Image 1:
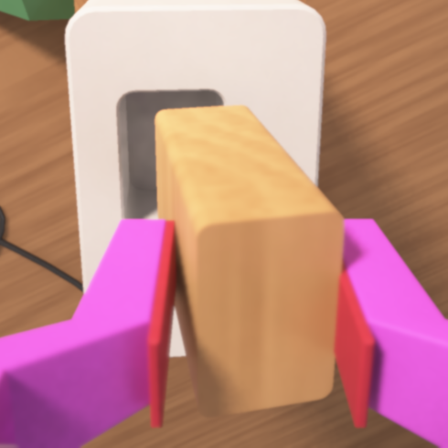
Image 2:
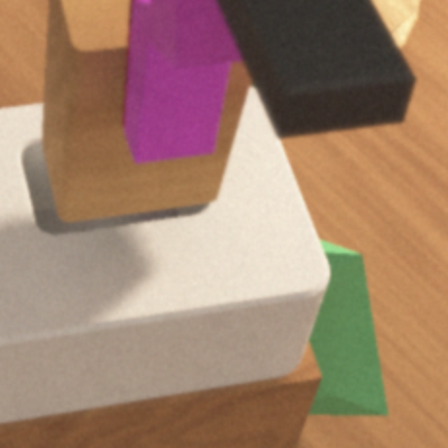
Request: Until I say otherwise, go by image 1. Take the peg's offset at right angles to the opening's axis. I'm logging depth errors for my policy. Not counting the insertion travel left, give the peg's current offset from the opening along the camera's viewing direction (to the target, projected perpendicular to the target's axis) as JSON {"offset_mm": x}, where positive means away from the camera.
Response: {"offset_mm": -1}
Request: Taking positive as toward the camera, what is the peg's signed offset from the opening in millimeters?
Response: +1 mm
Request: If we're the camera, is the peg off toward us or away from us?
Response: toward us
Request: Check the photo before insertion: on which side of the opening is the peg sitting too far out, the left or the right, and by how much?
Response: The right, 6 mm
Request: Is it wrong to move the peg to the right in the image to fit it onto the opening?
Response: Yes
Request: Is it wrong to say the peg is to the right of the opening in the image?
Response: No
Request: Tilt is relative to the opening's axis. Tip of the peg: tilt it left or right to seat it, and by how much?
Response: Right by 7°
